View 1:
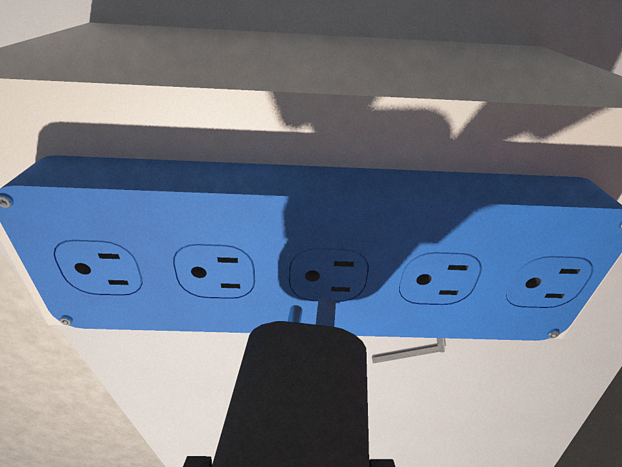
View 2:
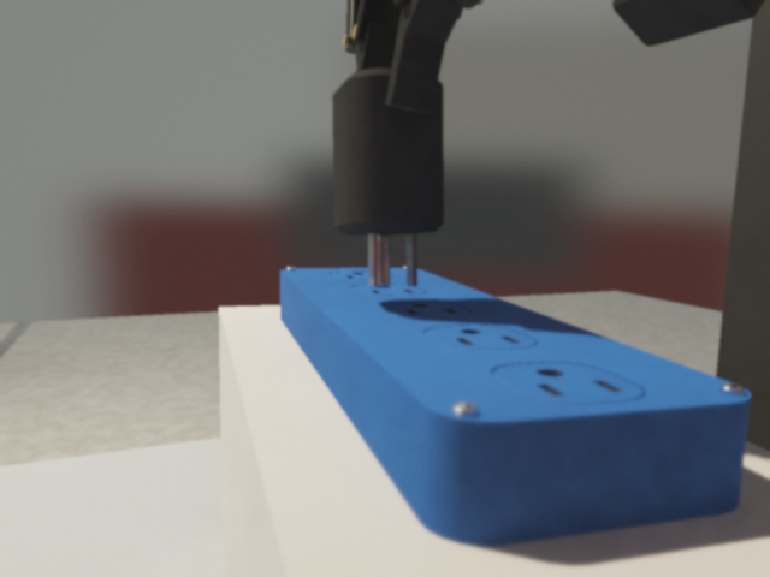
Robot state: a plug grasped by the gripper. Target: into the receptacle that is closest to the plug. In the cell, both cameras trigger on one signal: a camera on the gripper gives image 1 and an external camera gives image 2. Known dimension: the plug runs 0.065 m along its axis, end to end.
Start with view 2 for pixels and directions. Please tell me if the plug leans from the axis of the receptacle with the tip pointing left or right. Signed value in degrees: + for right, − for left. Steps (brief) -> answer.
Tip at (388, 286)
50 mm back along its center line: (386, 130)
If it were straight, that would be at (392, 127)
The difference has a component of 6.5 px left
At about 3.16 px/mm, that's 6.5 / 3.16 = 2.1 mm
Its rear end leans asin(2.1 / 50) = 2° that way, so its tip points right
So: 2
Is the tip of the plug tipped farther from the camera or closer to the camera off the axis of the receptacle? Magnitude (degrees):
5° closer
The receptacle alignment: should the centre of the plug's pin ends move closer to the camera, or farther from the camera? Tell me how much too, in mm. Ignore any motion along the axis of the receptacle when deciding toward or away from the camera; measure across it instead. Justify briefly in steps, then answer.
View 2: tip at (388, 286), receptacle at (425, 308)
View 1: tip at (312, 310), receptacle at (328, 276)
Let g be the gap along the axis, d the offset away from view 2's camera, and s the offset to the right in view 2
s ≈ -12.2 mm
In view 2 it looks 6.8 mm out along the axis: 0.98 g + 0.17 d + 0.01 s = 6.8
In view 1 it looks -6.8 mm across the axis (right is positive): -0.9 d + 0.43 s = -6.8
Solving: g = 6.8 mm, d = 1.7 mm
So: 1.7 mm closer
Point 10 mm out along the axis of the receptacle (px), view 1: (329, 296)
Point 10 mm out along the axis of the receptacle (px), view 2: (426, 277)
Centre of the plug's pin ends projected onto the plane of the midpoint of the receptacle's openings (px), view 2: (387, 306)
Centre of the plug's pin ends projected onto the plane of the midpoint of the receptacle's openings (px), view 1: (312, 297)
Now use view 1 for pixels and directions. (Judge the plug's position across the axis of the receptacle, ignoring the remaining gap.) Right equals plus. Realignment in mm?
6.4 mm
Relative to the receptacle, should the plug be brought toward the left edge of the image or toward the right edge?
It should be brought toward the right edge.
